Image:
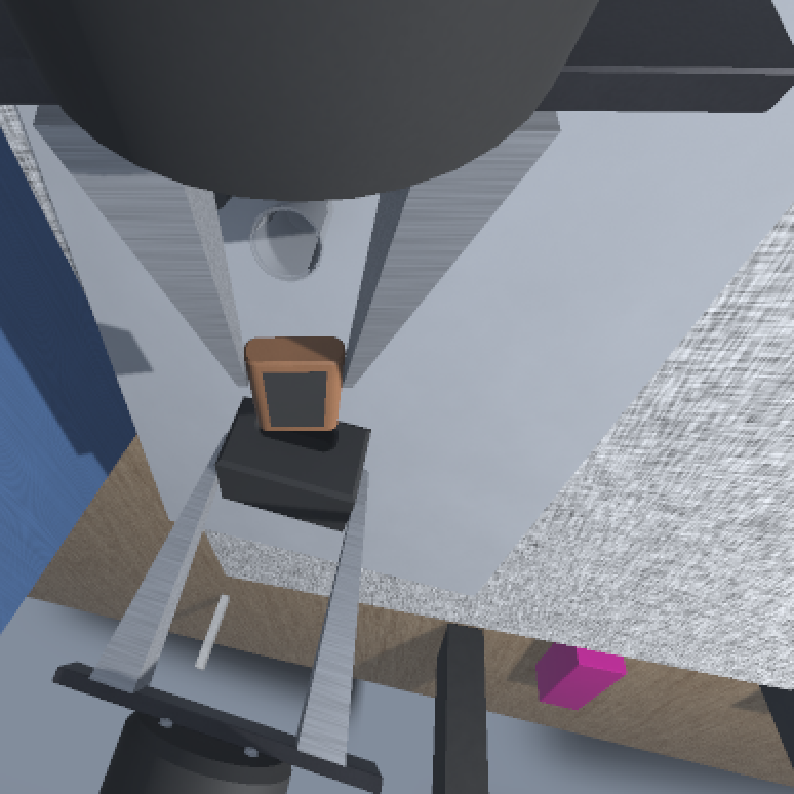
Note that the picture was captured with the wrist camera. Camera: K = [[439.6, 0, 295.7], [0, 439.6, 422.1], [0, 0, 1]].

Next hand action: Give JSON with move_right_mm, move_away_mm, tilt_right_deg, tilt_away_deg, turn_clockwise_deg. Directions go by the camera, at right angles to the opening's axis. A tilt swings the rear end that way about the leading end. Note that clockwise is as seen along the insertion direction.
{"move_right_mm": 0.0, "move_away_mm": -0.1, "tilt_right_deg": 4, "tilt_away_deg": 4, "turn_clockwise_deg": 15}
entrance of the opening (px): (296, 429)
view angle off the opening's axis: 32°
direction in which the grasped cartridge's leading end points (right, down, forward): [0.03, 0.48, 0.88]
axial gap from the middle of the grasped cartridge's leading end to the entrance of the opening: 8.5 mm
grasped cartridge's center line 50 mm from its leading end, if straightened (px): (305, 346)
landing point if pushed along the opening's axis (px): (296, 429)
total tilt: 6°
